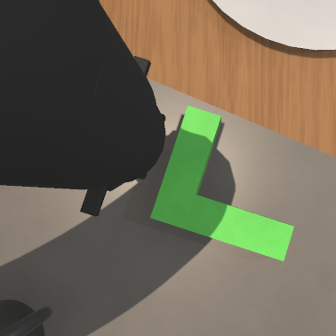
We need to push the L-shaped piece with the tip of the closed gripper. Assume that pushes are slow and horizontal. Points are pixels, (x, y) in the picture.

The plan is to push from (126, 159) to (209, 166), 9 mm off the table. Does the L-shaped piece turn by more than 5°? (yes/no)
yes
